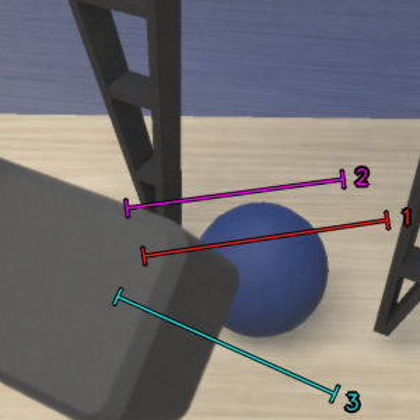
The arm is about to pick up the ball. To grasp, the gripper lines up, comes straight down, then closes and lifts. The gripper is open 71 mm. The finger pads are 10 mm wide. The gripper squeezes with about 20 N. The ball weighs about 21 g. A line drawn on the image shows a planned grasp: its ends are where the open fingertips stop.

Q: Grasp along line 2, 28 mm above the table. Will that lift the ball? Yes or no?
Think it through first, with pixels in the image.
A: Open fingertips: [126, 208] and [343, 179]
Way in: clear.
Between the pads: nothing. They close 4 mm to the side of it.
Answer: No
